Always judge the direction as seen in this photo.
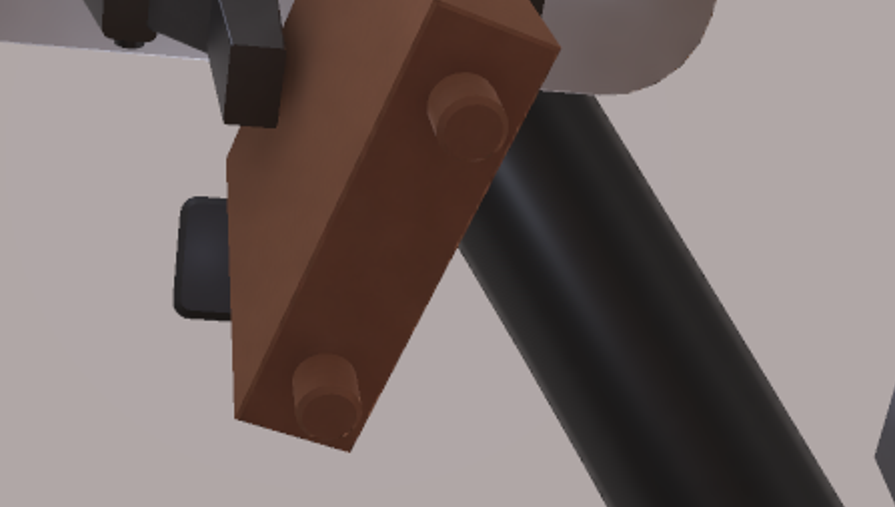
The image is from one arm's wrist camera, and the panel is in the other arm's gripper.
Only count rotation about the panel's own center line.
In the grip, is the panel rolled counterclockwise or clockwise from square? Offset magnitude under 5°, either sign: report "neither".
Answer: clockwise
